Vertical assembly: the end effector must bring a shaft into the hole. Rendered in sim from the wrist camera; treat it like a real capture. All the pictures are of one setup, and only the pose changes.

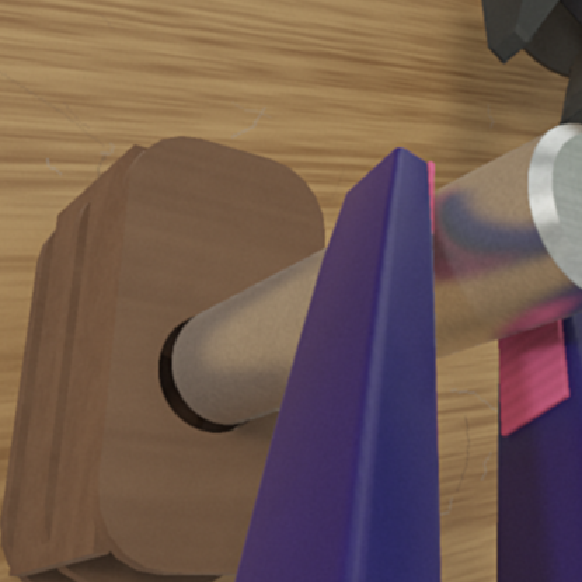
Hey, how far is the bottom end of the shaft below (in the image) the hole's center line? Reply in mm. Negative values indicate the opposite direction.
-0.3

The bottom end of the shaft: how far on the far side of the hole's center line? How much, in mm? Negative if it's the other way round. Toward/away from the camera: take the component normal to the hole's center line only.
0.3

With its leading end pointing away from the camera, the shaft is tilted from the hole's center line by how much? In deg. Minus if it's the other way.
3

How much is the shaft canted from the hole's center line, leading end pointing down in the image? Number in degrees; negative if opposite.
-2

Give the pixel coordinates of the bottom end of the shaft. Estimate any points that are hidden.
(223, 366)

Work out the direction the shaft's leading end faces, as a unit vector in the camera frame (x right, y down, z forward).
[-0.62, 0.32, 0.71]

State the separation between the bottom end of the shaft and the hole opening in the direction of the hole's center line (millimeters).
3.3 mm

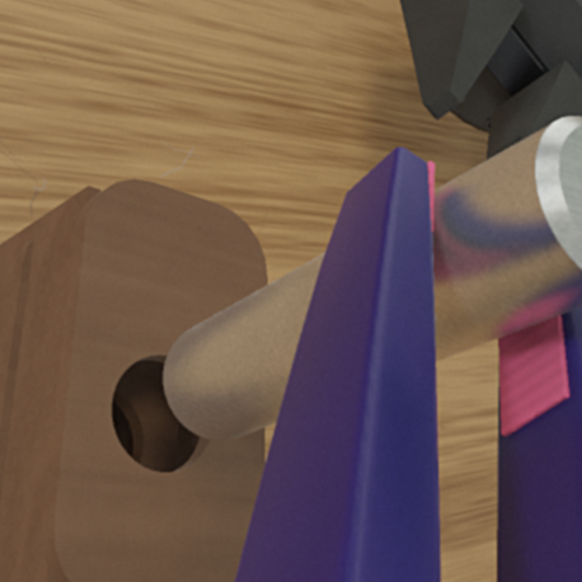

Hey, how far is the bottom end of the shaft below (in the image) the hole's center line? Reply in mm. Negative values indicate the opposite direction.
-2.0

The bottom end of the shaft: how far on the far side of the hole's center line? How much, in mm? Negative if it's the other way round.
0.3

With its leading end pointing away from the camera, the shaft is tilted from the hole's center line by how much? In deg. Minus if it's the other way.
8

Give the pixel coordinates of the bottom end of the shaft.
(214, 382)

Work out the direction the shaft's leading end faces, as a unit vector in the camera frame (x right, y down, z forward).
[-0.64, 0.36, 0.68]

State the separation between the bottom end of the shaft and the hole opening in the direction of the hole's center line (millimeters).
18.3 mm

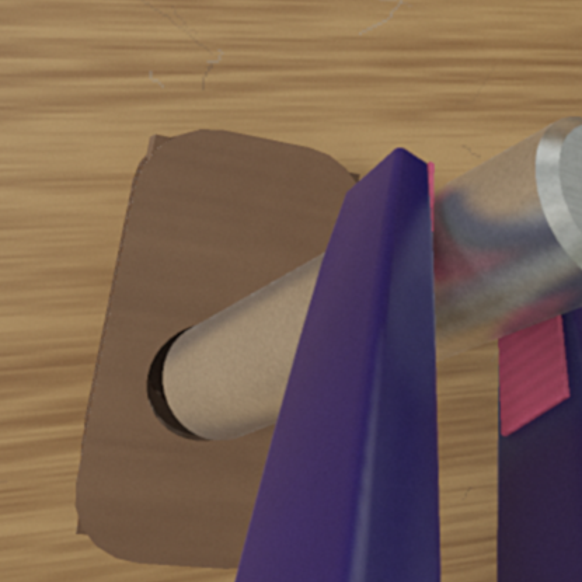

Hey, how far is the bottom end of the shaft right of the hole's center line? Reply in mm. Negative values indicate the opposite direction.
0.5

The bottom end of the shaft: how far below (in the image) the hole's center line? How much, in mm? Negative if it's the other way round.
-1.9

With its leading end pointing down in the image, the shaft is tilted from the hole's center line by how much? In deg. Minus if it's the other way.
22

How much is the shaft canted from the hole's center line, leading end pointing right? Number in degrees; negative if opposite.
-23

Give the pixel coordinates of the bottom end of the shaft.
(214, 382)

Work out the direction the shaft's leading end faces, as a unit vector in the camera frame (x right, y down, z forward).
[-0.64, 0.36, 0.68]

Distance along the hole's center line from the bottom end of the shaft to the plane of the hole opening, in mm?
Hard to tell from nearly end-on: roughly 0 to 23 mm. A look from the side would settle it.

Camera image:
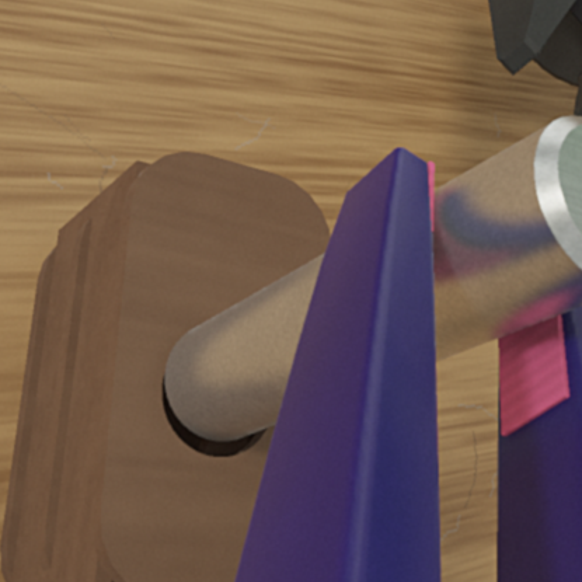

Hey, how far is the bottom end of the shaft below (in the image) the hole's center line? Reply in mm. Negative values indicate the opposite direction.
-2.4

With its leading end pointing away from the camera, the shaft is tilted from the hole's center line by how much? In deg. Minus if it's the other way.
0

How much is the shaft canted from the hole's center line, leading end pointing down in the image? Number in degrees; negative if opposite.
0

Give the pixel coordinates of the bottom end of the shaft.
(216, 383)

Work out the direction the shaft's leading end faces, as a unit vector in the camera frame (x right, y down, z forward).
[-0.64, 0.36, 0.68]

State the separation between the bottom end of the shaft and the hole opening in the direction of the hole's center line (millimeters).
0.2 mm
